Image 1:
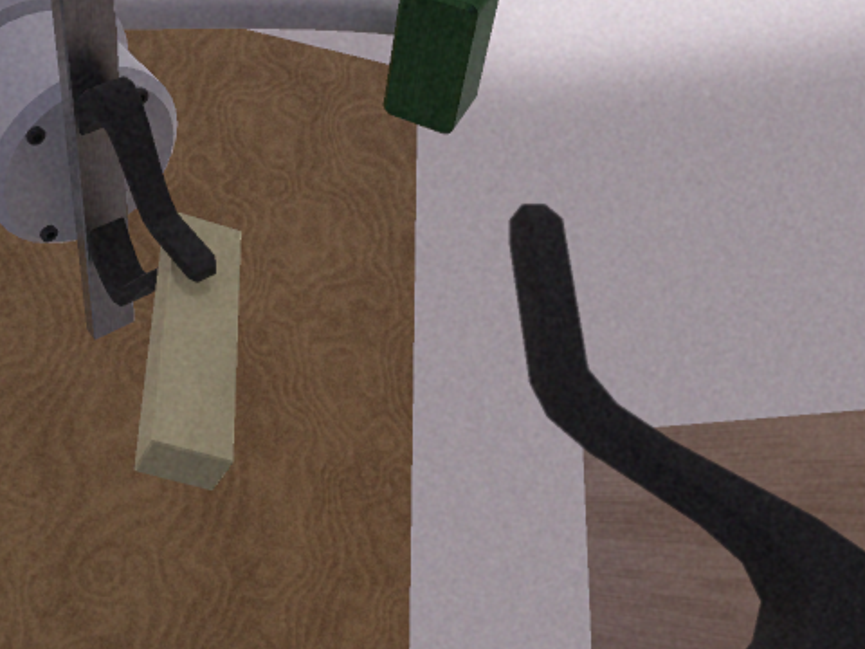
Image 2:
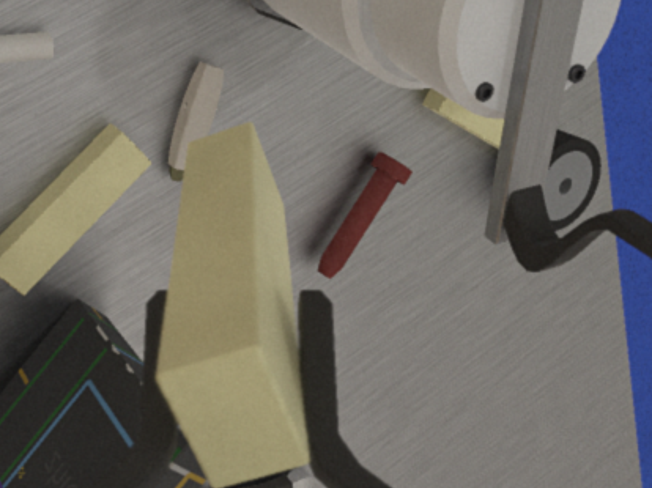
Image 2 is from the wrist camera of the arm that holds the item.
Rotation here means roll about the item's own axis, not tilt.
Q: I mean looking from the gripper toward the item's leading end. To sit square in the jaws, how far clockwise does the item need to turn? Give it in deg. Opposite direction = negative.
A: 19.9
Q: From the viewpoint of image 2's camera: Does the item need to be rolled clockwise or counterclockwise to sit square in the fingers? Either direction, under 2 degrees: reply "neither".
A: Clockwise
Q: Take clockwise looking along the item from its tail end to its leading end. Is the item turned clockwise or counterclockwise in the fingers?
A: Counterclockwise
